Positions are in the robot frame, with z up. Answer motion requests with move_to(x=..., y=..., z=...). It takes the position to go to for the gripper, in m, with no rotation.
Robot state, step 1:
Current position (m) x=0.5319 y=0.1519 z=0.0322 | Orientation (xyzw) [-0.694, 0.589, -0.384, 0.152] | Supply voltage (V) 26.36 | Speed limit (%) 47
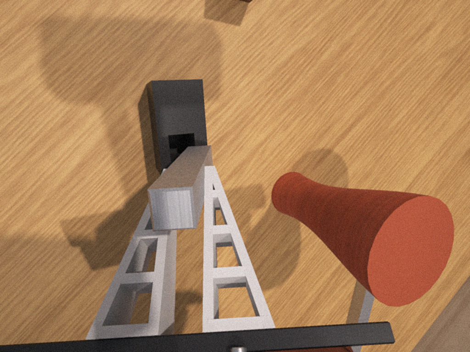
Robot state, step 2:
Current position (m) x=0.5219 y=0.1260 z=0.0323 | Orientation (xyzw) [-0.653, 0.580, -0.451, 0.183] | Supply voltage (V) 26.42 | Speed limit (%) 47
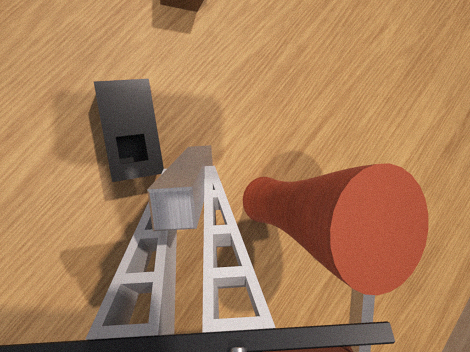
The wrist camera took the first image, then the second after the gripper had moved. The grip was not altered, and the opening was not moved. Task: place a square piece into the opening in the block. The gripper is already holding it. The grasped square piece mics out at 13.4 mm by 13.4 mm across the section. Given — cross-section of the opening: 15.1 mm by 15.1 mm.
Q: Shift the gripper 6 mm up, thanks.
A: move_to(x=0.5219, y=0.1260, z=0.0383)
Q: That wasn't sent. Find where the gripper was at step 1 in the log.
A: x=0.5319 y=0.1519 z=0.0322
